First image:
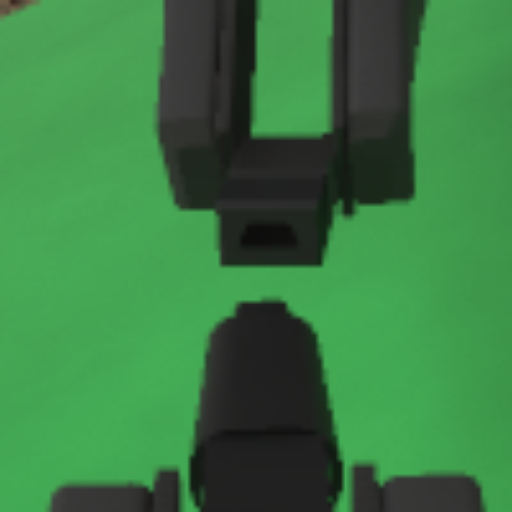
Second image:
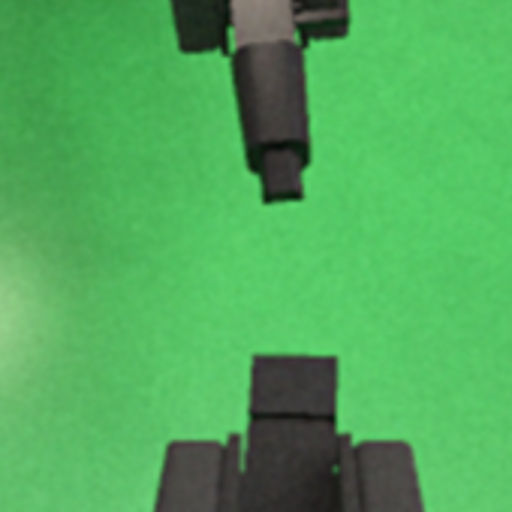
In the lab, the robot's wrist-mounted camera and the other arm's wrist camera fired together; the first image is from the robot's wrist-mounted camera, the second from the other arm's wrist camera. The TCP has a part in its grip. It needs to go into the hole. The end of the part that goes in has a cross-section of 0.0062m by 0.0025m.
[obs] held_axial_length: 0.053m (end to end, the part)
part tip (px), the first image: [262, 312]
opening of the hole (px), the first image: [268, 236]
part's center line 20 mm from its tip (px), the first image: [264, 425]
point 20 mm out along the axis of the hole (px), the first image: [243, 315]
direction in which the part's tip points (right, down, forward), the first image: [-0.04, -0.46, 0.89]
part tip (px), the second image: [283, 197]
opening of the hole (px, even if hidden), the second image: [295, 367]
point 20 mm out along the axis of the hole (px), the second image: [301, 242]
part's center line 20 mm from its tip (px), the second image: [271, 98]
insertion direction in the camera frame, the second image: [-0.03, 0.85, -0.52]
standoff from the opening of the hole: 26 mm
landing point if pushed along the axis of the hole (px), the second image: [274, 355]
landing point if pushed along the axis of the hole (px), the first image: [292, 210]
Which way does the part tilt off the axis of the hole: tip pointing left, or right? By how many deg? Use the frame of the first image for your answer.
8 deg left
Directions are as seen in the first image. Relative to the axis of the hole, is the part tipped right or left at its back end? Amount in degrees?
8 deg right
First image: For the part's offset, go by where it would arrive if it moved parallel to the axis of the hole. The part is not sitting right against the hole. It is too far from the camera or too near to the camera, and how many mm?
Too near to the camera, by 4 mm.
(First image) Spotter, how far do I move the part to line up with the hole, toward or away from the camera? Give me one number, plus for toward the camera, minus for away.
-4 mm
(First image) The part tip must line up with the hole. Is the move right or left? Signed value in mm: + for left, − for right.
2
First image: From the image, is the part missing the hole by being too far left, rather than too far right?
No
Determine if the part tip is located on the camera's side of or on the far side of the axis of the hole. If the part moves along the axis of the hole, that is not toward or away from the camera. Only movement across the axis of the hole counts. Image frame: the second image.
camera's side
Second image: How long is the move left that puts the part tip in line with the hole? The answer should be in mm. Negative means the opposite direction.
-3
